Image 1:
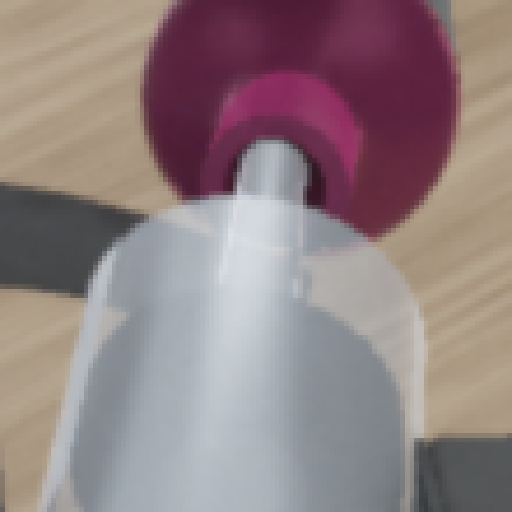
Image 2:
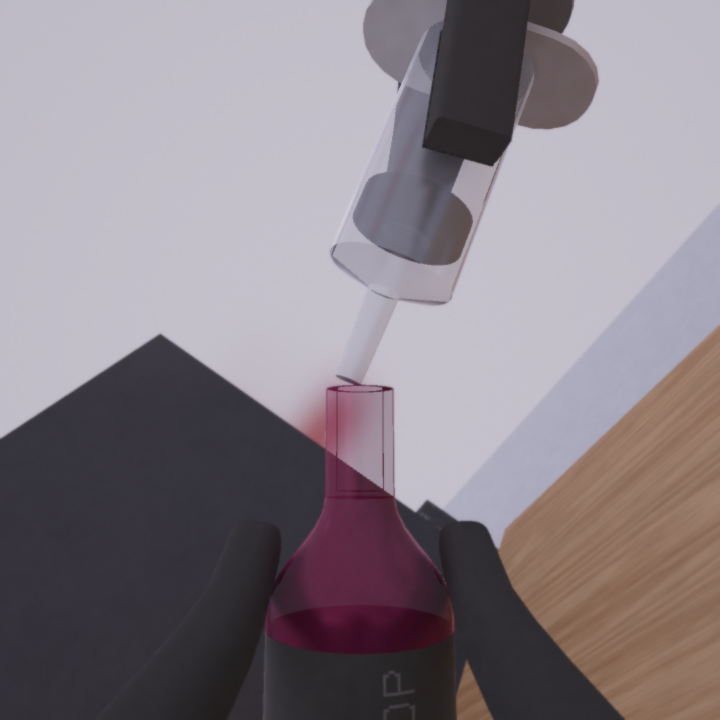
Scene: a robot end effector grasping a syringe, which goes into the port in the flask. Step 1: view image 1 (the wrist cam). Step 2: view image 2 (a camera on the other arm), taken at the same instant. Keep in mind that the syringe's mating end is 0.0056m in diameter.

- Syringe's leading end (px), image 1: (273,166)
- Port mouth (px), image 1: (274,188)
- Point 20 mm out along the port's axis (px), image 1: (255,261)
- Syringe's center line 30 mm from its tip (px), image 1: (238,449)
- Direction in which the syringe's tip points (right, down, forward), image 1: [0.17, -0.44, 0.88]
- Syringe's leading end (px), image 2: (348,380)
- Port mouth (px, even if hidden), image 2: (359,388)
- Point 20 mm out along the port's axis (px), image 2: (359,270)
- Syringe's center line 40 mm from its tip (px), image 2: (431,172)
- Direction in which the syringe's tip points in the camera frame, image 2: [-0.37, 0.91, -0.20]
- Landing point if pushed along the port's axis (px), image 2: (348,388)
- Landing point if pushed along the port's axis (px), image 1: (274,162)

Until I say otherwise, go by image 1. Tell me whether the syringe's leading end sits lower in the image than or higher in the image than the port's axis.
Higher

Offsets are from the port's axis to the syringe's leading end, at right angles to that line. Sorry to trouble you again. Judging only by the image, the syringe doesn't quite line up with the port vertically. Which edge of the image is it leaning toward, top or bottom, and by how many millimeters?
Top, 2.0 mm

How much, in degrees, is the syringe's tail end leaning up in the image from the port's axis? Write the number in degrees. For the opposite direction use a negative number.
-22

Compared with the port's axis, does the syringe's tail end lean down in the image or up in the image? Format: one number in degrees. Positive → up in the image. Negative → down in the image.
-22

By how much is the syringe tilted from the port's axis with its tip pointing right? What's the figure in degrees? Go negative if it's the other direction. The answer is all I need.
0

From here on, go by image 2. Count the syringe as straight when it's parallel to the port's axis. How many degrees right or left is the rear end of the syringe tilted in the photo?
21° right.

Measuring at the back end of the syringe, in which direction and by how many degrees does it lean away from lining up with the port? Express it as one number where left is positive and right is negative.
-21°
